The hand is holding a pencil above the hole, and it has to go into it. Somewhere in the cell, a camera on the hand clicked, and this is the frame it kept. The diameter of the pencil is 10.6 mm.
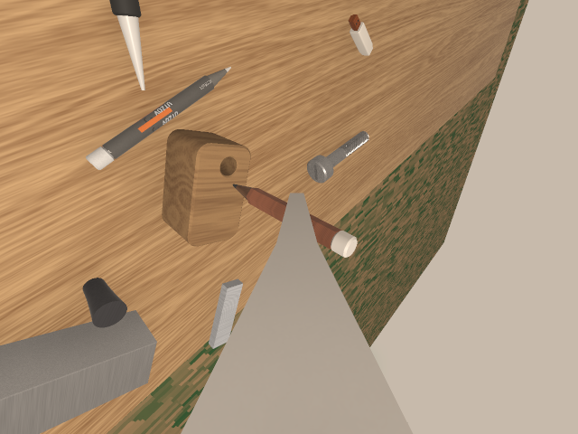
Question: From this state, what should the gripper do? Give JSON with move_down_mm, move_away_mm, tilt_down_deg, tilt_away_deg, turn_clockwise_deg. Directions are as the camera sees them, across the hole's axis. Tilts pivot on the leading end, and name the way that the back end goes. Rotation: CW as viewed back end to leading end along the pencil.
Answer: {"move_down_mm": -9.3, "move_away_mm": 12.2, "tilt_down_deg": 1, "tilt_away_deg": -1, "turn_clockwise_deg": 0}

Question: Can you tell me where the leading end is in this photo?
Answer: [233, 184]

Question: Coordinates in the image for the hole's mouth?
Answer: [229, 166]

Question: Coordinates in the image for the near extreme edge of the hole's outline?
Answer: [222, 162]

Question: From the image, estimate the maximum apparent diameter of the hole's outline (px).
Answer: 20 px

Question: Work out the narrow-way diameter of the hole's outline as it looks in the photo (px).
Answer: 16 px

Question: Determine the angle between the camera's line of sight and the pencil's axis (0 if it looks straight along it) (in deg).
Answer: 42.7 deg

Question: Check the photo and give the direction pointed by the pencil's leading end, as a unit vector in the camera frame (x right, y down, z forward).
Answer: [-0.74, -0.38, 0.55]

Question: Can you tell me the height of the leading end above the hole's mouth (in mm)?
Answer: 25.9 mm

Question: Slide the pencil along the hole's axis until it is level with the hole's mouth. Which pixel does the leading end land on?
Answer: [210, 171]

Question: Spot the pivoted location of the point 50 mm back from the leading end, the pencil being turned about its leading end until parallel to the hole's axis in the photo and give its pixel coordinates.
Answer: [290, 217]

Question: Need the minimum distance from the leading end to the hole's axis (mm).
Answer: 15.3 mm

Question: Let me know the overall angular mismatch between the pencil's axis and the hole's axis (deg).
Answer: 1.5 deg
